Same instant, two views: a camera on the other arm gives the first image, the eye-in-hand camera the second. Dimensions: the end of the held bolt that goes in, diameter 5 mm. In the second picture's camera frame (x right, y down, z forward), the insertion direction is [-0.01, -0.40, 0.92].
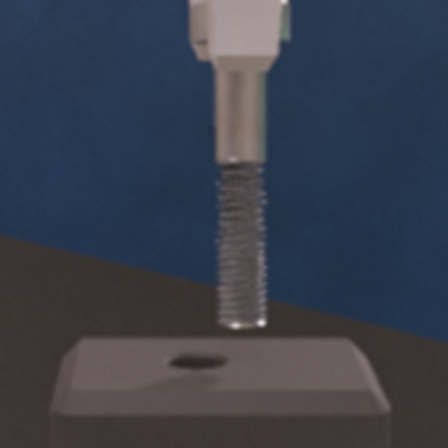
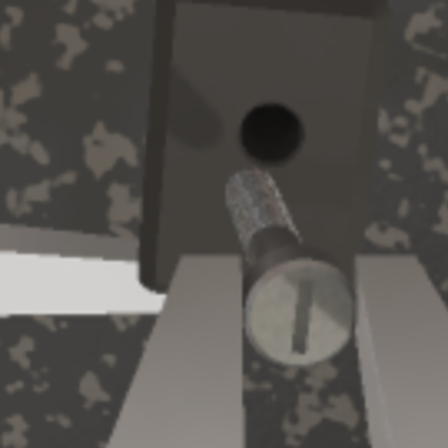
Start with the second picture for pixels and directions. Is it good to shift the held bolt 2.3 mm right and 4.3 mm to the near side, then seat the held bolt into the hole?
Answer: Not yet. Tilt the held bolt's rear end 7 degrees left, pivoting on its tip. Then make that move, and push it straight in.
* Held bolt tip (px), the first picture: [241, 325]
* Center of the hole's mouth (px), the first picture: [196, 360]
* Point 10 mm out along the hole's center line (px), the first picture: [196, 264]
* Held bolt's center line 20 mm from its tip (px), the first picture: [240, 119]
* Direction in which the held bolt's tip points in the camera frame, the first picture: [0.02, 0.97, 0.24]
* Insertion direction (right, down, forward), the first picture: [0.00, 0.93, 0.37]
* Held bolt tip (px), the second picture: [249, 191]
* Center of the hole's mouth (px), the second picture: [270, 134]
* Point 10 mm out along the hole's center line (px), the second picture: [272, 167]
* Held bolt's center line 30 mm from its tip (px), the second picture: [300, 311]
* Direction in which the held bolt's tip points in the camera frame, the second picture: [-0.14, -0.39, 0.91]
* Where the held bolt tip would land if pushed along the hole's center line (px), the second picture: [249, 176]
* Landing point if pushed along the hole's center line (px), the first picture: [240, 365]

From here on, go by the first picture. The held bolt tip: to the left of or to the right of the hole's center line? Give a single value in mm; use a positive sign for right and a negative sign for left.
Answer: 4.6

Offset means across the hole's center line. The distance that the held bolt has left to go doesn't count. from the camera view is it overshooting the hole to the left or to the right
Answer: to the right
